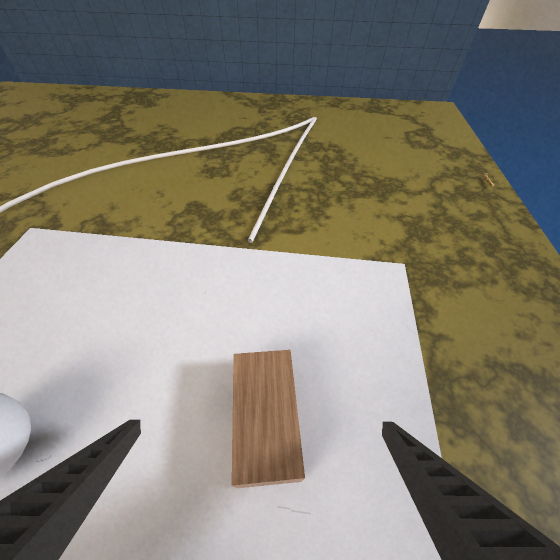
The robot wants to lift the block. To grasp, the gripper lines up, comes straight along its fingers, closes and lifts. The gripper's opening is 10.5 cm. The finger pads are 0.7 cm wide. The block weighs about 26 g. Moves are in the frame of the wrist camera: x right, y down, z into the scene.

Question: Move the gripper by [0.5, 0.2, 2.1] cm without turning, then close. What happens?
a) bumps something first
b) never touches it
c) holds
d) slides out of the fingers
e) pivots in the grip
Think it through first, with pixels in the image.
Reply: Open fingertips: [169, 410] and [377, 412]
Their height above the table: 1.6 cm
Way in: clear.
The fingers overlap it by 1.3 cm from their tips.
Width at the pads: 3.1 cm
Once gripped, the pads press on it about 5° from head-on.
Weight: about 26 g
Center of mass: [265, 414]
The pads can hold that.
Answer: c

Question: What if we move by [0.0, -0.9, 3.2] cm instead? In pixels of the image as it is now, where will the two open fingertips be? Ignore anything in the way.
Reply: [169, 380] and [361, 381]

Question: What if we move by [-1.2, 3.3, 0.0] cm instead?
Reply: [111, 503] and [353, 505]
